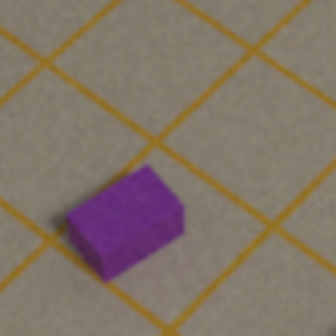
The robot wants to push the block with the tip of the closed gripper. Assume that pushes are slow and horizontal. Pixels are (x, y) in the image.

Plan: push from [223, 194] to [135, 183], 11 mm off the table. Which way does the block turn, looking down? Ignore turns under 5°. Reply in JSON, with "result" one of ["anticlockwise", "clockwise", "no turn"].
{"result": "anticlockwise"}
